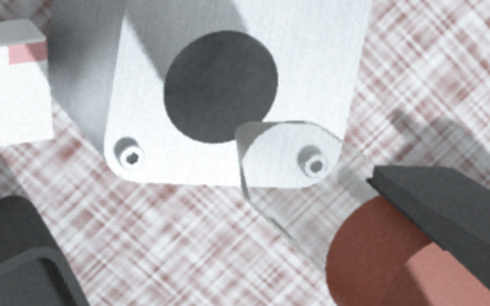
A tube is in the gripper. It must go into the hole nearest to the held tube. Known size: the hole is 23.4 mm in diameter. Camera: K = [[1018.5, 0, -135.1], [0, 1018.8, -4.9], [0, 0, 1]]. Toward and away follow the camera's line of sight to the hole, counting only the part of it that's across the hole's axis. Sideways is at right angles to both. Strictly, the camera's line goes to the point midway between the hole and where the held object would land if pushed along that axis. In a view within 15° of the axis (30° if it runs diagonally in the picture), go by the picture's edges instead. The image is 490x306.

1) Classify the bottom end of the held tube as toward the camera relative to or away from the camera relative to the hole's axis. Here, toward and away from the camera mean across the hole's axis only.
away
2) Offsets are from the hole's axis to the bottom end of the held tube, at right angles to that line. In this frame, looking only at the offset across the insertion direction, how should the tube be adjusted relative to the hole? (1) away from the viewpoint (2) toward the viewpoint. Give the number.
2
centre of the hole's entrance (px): (220, 88)
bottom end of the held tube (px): (246, 133)
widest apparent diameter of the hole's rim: 121 px
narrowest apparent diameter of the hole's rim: 106 px
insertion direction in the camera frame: [-0.10, -0.24, 0.96]
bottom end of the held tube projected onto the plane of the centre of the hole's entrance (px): (246, 133)
